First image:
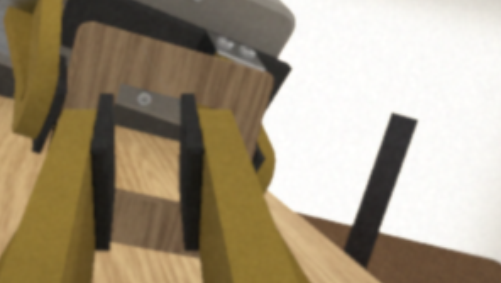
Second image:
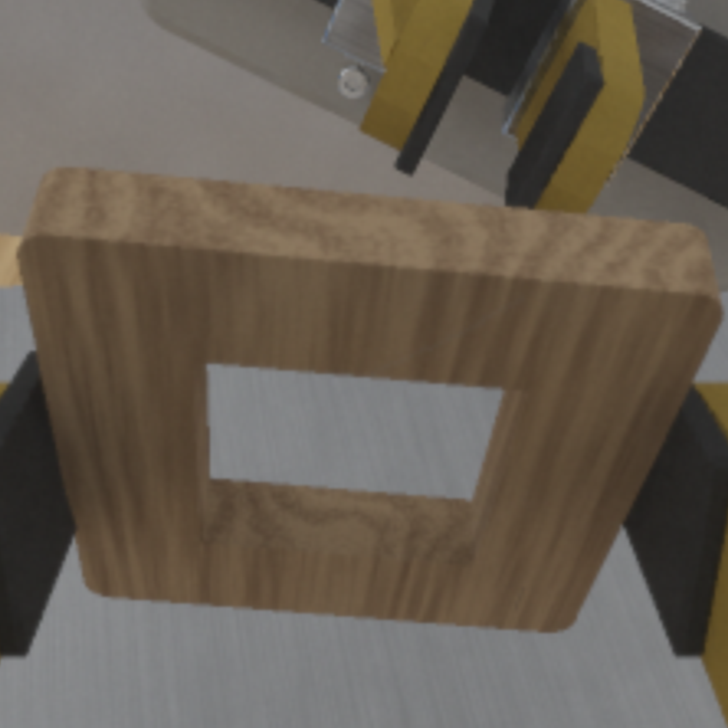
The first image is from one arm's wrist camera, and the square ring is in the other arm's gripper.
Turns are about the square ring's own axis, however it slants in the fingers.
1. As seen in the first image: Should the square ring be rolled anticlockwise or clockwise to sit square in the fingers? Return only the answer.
clockwise
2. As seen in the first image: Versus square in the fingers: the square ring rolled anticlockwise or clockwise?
anticlockwise
